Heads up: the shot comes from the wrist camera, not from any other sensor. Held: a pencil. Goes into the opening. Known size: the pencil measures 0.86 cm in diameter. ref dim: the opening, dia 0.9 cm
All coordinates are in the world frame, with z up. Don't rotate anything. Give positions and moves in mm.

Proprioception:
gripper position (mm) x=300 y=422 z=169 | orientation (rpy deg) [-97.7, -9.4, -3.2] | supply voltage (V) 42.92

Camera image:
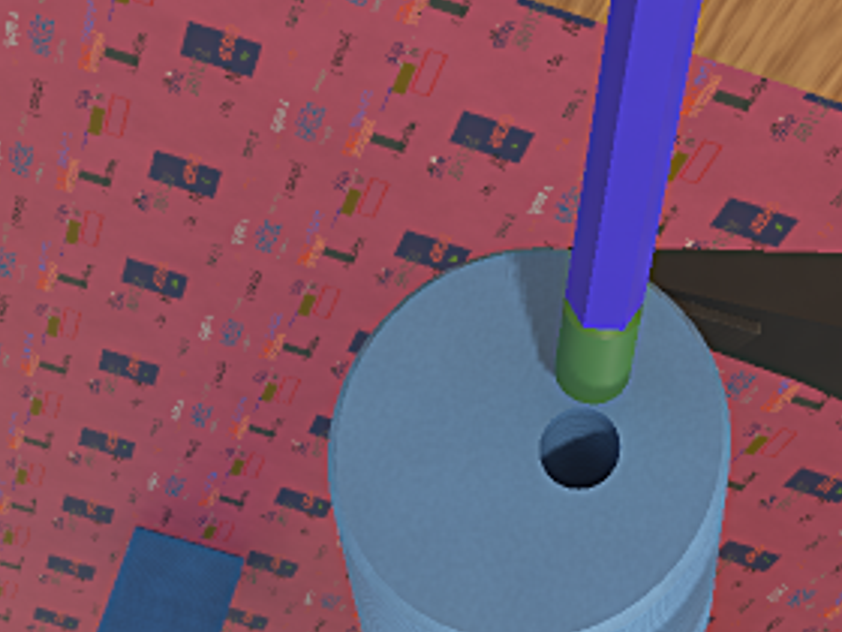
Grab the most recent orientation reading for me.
[-97.7, -9.4, -3.2]
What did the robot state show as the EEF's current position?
x=300 y=422 z=169
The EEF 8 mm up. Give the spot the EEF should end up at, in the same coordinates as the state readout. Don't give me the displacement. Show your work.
Now at x=300 y=422 z=169
Move by x=0 y=0 z=8
x: 300 + 0 = 300
y: 422 + 0 = 422
z: 169 + 8 = 177
=> x=300 y=422 z=177
